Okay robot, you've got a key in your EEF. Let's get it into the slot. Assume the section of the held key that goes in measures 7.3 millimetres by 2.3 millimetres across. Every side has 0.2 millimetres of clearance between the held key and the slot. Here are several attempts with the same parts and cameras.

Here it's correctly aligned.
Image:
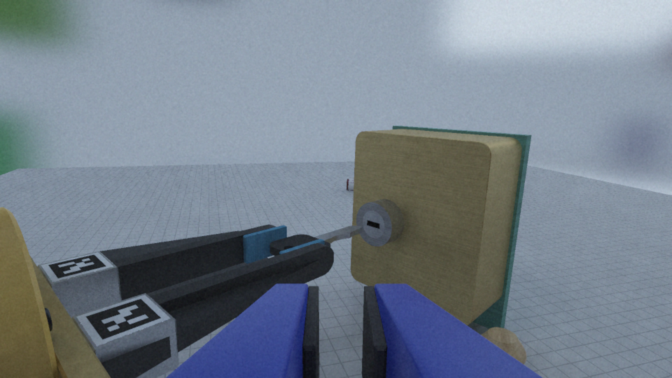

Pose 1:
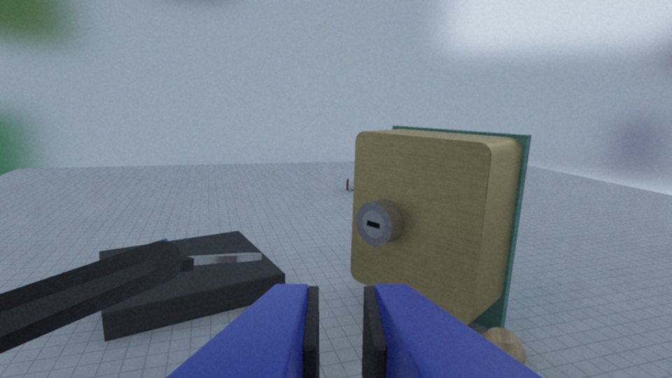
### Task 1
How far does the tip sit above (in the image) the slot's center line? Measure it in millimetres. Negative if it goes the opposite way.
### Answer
1.8
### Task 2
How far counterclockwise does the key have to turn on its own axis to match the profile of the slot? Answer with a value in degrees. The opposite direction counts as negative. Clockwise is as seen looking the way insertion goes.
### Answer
-12
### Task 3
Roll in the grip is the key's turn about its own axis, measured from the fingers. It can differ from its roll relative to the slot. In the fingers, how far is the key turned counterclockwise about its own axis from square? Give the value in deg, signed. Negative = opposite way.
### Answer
-11
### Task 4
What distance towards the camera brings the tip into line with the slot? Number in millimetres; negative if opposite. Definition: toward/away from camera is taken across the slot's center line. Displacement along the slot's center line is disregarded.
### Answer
0.7
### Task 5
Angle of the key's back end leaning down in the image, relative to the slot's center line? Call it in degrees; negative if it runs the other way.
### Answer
-12
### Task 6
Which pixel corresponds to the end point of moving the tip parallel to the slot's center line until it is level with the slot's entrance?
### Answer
[371, 221]

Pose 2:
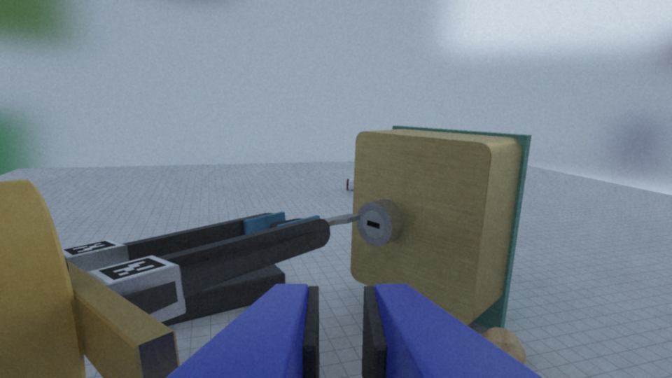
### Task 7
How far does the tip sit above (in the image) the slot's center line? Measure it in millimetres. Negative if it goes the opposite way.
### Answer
5.6
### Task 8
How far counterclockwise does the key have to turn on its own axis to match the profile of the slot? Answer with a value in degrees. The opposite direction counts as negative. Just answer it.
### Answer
-2
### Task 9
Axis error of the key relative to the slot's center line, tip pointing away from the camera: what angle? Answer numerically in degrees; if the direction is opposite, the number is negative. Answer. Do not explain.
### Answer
-1
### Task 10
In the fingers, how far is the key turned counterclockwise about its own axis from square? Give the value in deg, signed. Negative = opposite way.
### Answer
-6
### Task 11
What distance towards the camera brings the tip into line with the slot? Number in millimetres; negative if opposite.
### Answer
3.9
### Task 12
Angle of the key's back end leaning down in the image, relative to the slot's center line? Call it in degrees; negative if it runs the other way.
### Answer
-3
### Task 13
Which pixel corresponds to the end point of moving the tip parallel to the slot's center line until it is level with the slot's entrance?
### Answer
[363, 215]
